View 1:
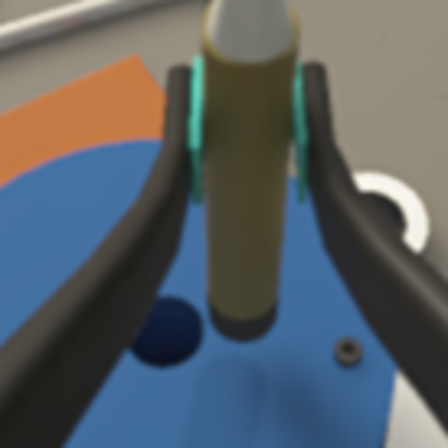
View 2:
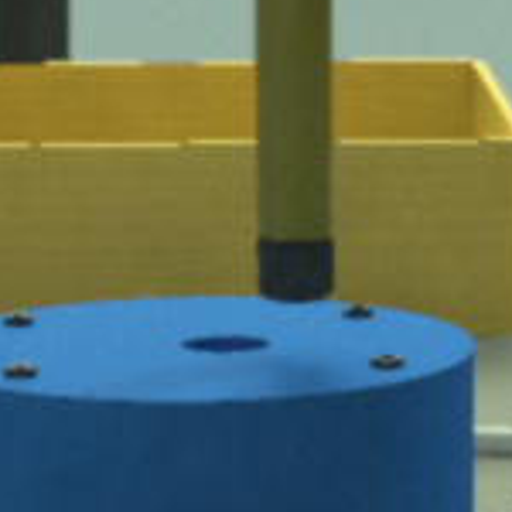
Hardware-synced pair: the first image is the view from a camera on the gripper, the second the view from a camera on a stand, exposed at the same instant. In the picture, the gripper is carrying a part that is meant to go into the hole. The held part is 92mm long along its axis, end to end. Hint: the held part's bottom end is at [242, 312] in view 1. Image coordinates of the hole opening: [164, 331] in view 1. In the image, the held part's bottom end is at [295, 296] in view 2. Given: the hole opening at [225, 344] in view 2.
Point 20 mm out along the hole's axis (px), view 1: [155, 267]
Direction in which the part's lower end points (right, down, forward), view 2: [0.01, 0.97, 0.26]
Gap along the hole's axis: 8.2 mm
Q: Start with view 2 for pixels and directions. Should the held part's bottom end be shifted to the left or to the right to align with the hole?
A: Left
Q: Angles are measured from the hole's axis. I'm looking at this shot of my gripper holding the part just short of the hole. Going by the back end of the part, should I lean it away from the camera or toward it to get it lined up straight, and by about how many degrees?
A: Away from the camera, 3°
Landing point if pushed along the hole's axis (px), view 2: [296, 353]
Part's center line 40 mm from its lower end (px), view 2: [293, 15]
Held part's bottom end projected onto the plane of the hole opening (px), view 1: [243, 337]
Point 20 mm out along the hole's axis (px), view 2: [223, 206]
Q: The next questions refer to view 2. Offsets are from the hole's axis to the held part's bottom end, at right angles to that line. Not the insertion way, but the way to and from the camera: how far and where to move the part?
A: 7.5 mm farther from the camera
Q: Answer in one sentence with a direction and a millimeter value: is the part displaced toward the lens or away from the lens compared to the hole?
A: It is displaced 7.5 mm toward the lens.
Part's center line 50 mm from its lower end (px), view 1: [247, 133]
